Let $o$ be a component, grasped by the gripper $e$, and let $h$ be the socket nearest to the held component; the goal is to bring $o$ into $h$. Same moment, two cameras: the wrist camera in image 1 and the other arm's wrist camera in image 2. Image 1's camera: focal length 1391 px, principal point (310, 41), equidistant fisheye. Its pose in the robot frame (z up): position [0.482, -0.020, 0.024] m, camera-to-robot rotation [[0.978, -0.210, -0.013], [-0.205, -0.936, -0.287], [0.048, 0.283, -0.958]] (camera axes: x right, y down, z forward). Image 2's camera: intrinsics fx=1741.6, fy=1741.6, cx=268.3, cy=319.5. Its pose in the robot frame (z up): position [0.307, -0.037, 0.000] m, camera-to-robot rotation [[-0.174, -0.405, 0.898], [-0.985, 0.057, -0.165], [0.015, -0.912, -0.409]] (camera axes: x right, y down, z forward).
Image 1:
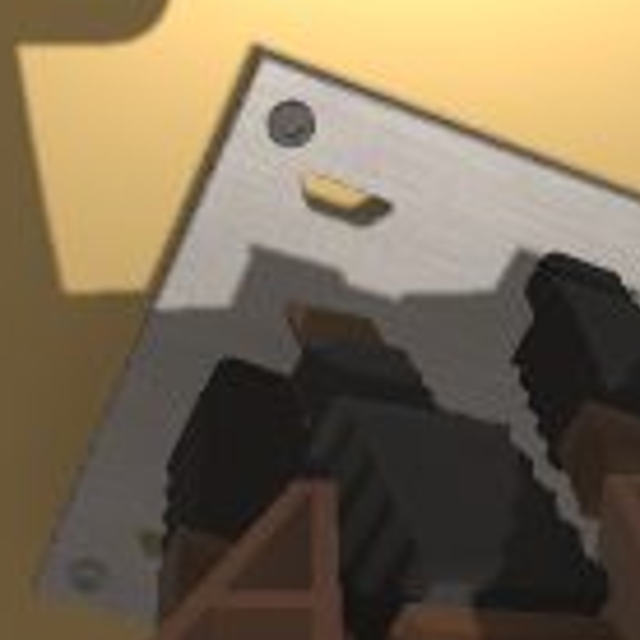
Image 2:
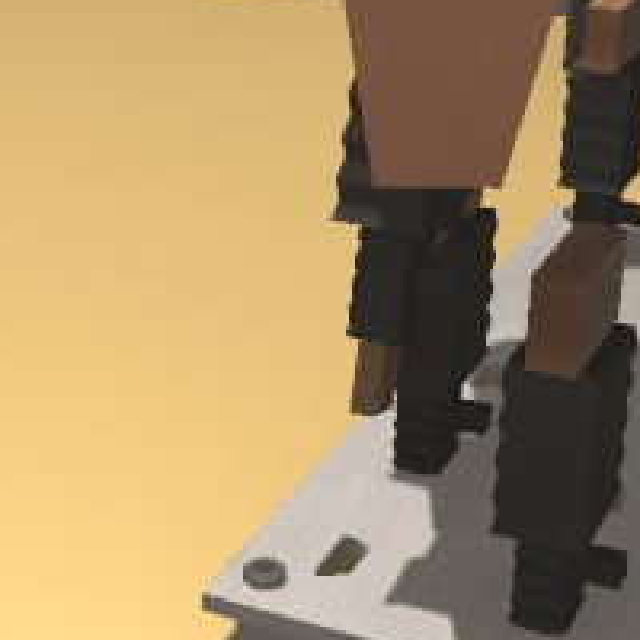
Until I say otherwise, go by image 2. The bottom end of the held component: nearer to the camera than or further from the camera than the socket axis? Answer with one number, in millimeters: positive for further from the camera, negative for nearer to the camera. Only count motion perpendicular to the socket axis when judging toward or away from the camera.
-3
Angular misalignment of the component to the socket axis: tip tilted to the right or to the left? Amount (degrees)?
6° left
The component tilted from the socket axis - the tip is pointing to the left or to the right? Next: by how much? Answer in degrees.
6° left
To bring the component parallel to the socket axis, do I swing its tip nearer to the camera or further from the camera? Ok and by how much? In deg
14° further
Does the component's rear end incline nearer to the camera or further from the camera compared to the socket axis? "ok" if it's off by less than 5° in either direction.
Further
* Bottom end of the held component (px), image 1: (322, 320)
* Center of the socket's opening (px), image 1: (342, 204)
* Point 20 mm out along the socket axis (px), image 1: (357, 288)
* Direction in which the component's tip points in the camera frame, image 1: [-0.28, -0.37, 0.89]
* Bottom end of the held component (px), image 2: (373, 409)
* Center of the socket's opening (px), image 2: (344, 556)
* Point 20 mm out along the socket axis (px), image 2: (350, 406)
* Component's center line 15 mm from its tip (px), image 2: (392, 278)
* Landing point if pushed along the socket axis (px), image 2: (366, 571)
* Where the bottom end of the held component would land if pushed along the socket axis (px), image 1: (311, 226)
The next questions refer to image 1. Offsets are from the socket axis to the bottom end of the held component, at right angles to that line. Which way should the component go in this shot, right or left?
It should go right.
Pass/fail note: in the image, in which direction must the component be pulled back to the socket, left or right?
Right
